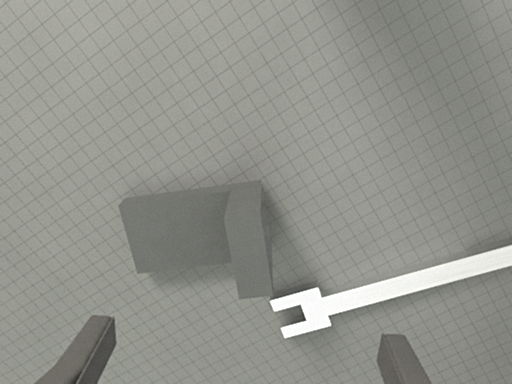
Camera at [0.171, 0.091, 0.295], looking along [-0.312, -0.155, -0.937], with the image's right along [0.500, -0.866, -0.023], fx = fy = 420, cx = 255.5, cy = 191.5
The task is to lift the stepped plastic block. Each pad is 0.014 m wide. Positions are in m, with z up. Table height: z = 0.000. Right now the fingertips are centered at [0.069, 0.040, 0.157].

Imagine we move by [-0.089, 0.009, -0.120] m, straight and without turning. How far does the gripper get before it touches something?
All the way

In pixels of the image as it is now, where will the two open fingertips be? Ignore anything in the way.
[111, 303] and [256, 312]

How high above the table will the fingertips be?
0.037 m
